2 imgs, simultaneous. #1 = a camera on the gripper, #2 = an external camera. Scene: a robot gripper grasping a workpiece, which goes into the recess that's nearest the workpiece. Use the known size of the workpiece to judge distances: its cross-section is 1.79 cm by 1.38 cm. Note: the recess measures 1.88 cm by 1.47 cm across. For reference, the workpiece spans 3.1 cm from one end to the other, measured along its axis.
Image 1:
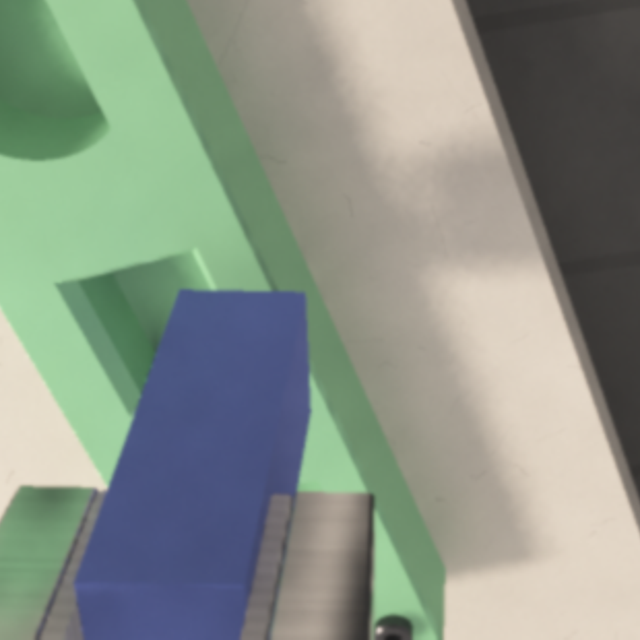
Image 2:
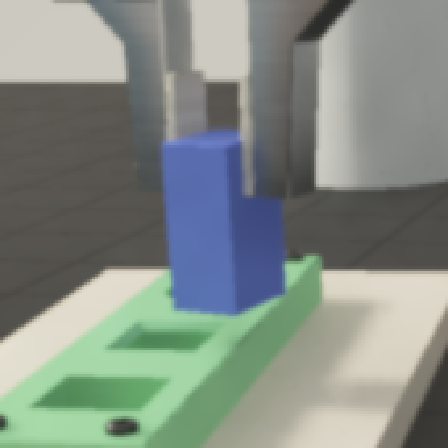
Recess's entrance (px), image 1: (161, 335)
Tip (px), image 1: (247, 351)
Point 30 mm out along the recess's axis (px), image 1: (67, 594)
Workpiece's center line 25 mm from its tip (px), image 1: (187, 581)
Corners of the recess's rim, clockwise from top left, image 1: (72, 290), (188, 261), (247, 378), (136, 404)
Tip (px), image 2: (230, 301)
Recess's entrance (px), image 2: (166, 335)
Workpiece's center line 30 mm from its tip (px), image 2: (220, 143)
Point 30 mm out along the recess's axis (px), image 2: (157, 178)
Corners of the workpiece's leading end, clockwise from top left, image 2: (173, 310), (225, 288), (286, 293), (235, 316)
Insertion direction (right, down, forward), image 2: [0.04, 0.97, 0.24]
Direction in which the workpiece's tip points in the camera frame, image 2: [0.05, 0.97, 0.25]
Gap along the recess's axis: 6.5 mm
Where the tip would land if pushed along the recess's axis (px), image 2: (232, 335)
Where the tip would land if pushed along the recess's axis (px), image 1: (258, 306)
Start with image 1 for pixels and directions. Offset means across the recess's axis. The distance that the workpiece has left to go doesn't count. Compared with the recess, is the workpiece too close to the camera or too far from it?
Too close
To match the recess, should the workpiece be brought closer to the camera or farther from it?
Farther
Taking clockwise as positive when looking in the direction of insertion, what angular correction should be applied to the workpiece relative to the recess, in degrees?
-18°
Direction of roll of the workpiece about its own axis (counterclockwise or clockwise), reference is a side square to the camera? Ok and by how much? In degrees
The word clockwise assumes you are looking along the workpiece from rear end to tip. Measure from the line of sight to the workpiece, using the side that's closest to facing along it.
Counterclockwise, 14°
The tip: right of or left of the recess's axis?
Right
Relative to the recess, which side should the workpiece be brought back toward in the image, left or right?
Left
